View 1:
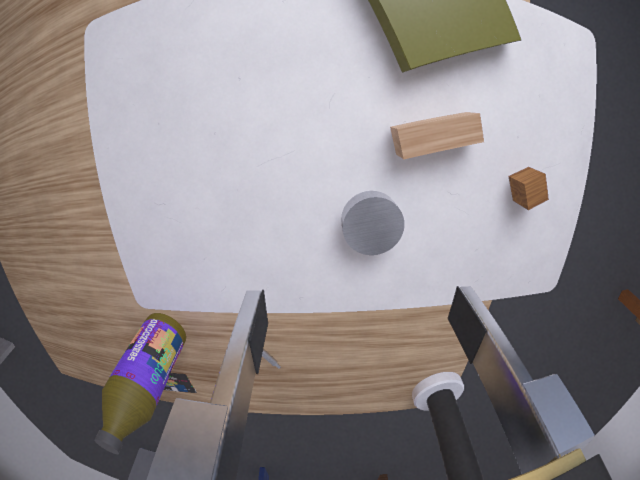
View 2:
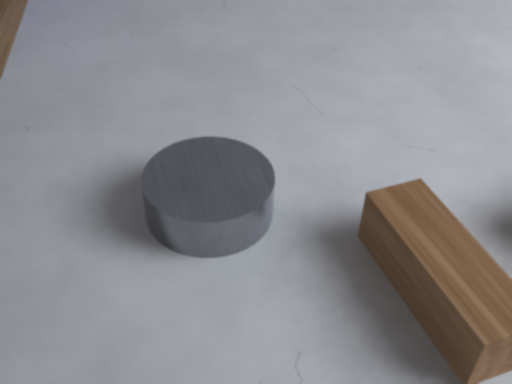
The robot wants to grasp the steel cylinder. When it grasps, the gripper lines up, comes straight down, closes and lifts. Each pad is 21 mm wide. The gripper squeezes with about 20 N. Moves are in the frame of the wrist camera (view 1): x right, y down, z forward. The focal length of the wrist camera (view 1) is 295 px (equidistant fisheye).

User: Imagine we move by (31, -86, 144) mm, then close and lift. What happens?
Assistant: A finger catches its edge, and pushes it aside.

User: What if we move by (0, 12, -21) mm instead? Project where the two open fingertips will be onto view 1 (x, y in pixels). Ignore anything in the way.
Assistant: (258, 345) and (468, 337)

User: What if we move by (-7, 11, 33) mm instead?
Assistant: (266, 312) and (418, 309)

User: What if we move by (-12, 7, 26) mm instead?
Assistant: (253, 308) and (413, 307)

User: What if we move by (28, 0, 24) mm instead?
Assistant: (323, 297) and (474, 292)

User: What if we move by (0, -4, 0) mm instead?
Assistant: (266, 299) and (452, 295)

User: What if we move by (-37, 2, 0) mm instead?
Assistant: (195, 308) and (382, 310)

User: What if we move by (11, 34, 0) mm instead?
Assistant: (290, 371) and (463, 361)
